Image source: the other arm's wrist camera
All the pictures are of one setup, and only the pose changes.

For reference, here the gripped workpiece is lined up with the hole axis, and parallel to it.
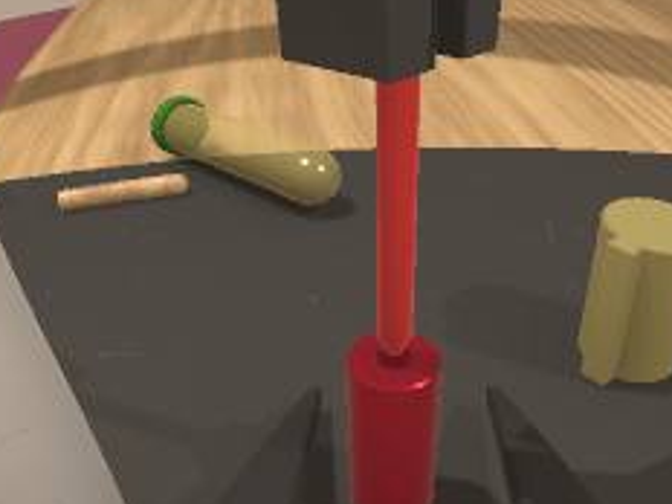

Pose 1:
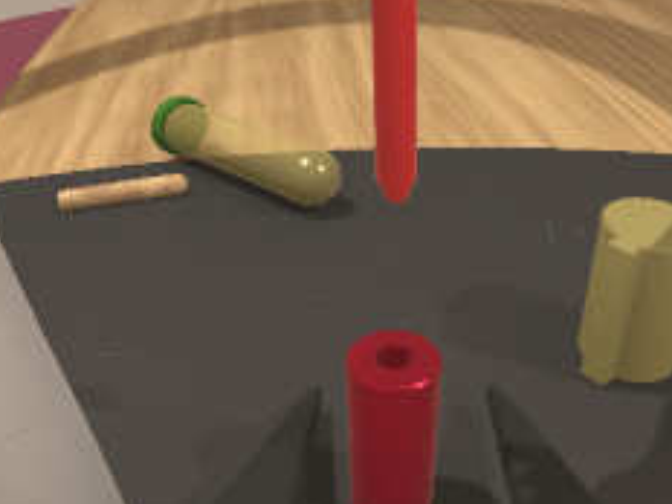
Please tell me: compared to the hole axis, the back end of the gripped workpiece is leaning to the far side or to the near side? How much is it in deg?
Near side, 2°
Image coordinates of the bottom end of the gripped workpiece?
[396, 197]
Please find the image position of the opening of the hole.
[394, 357]
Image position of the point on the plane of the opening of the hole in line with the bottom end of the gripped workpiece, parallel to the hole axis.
[394, 349]

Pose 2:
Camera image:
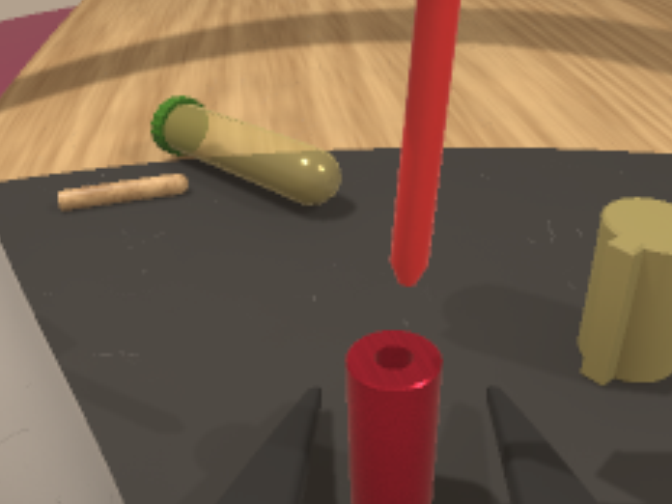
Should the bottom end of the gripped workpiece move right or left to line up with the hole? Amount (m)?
Left, 0.0018 m
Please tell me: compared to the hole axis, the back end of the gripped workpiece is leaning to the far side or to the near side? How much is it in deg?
Far side, 5°
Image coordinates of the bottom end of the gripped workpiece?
[406, 282]
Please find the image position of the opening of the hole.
[394, 357]
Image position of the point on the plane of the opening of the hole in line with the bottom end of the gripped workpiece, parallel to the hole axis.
[404, 356]

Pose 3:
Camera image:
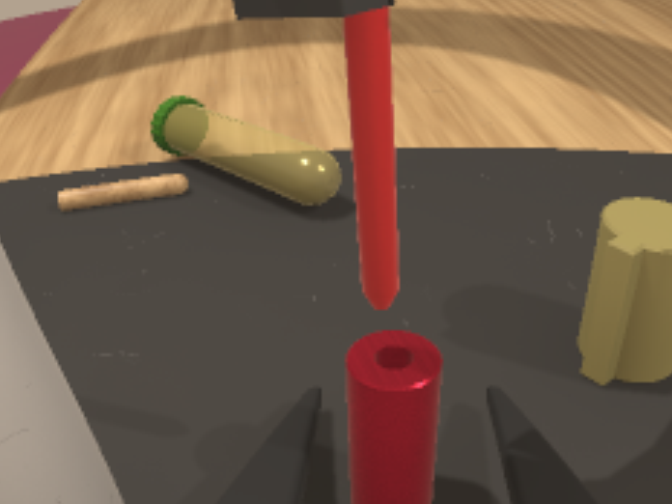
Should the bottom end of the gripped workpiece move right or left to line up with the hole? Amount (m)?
Right, 0.0021 m
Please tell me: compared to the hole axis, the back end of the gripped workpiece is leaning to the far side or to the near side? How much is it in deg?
Near side, 5°
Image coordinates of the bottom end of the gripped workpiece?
[381, 304]
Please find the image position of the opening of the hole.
[394, 357]
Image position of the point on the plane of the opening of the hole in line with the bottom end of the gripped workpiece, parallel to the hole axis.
[381, 350]

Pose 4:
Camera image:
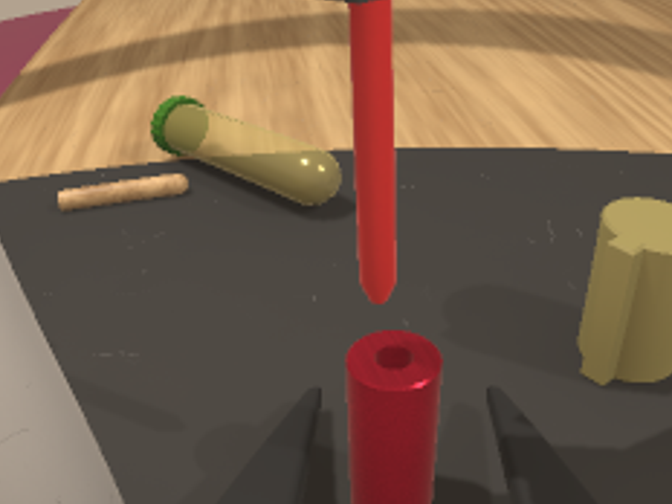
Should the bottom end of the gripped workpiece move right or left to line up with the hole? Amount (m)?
Right, 0.0026 m
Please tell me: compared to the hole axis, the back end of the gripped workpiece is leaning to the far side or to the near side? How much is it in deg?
Far side, 5°
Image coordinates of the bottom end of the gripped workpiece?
[378, 299]
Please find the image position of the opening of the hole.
[394, 357]
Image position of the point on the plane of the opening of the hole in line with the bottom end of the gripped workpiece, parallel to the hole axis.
[378, 347]

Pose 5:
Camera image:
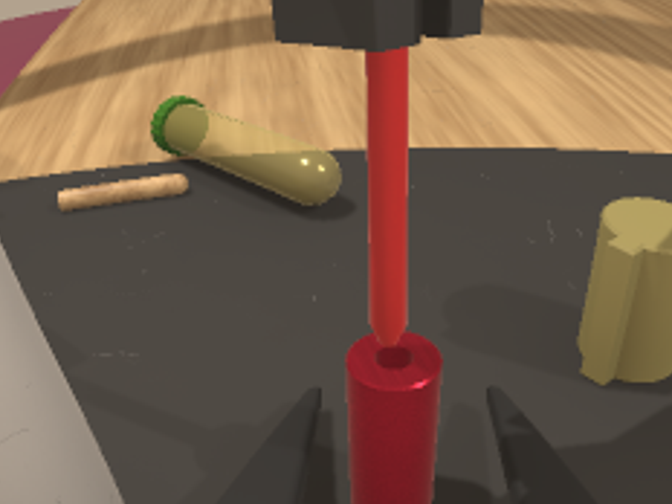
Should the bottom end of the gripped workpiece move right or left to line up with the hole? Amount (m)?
Right, 0.0010 m
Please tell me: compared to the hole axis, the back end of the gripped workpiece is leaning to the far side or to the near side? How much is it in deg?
Far side, 6°
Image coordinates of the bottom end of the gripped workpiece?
[388, 342]
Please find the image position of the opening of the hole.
[394, 357]
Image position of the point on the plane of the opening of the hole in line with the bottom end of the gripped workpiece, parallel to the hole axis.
[388, 354]

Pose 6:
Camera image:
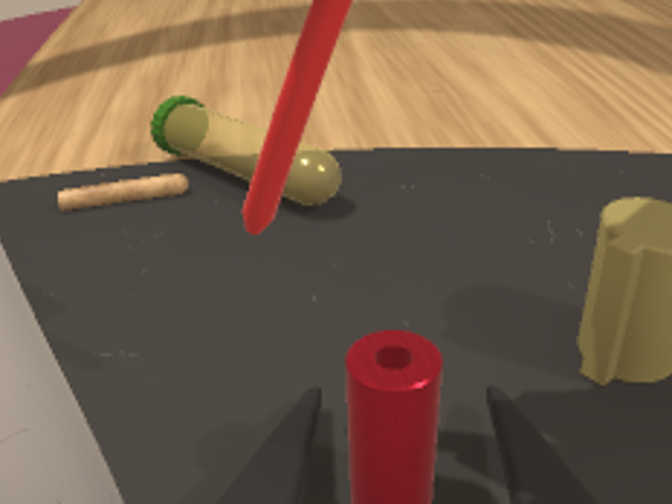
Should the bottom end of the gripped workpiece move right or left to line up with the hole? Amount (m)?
Right, 0.0229 m
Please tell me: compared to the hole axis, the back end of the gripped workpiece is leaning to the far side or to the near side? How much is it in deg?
Near side, 5°
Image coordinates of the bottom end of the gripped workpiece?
[253, 229]
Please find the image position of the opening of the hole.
[394, 357]
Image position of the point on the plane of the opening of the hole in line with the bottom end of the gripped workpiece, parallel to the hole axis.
[258, 283]

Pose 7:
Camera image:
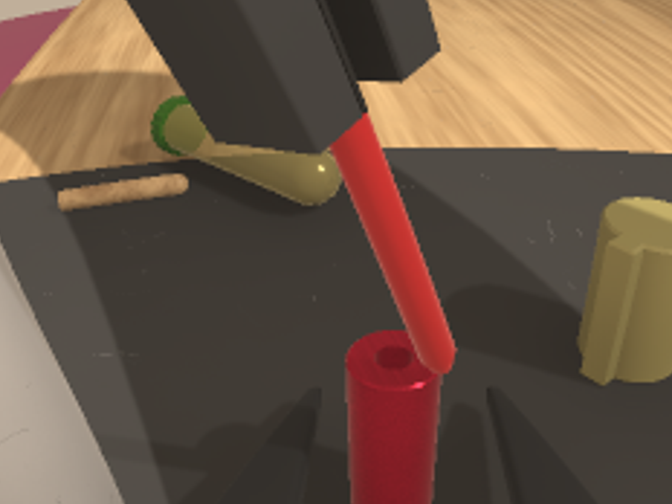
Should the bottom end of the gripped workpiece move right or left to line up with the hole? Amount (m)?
Left, 0.0079 m
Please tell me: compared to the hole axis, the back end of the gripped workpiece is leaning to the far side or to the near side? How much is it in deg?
Near side, 9°
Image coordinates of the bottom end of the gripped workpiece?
[442, 367]
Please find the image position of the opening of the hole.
[394, 357]
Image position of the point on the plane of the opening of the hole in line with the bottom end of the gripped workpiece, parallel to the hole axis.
[441, 381]
